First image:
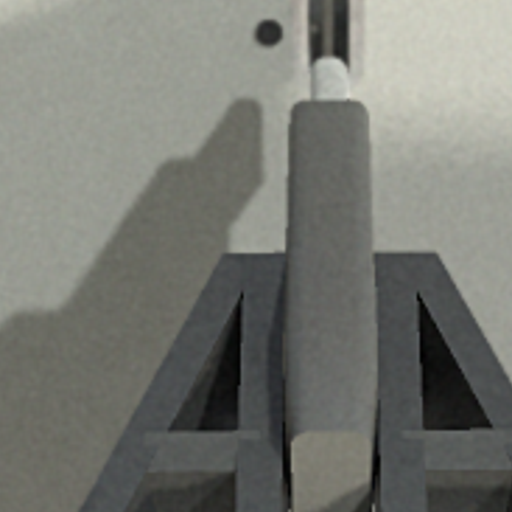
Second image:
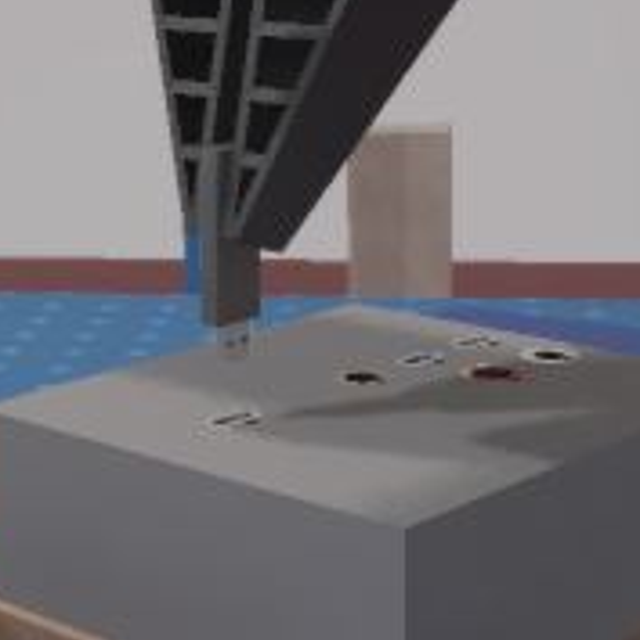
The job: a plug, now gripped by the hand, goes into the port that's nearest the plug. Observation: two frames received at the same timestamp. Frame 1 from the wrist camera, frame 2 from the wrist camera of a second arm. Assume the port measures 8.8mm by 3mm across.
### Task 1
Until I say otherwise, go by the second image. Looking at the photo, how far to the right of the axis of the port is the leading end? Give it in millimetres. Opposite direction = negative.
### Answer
0
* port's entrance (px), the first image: [328, 31]
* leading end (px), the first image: [328, 108]
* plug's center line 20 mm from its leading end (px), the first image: [330, 291]
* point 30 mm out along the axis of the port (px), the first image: [331, 287]
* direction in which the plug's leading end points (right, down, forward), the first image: [-0.01, -0.67, 0.75]
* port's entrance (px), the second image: [233, 418]
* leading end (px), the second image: [232, 359]
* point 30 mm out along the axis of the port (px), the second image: [229, 247]
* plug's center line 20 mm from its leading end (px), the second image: [229, 244]
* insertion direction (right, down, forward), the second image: [0.03, 0.98, 0.18]
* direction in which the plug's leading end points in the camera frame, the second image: [0.03, 0.98, 0.19]
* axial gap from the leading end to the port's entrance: 10 mm
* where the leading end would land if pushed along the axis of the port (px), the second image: [233, 418]
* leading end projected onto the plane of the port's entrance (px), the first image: [328, 31]
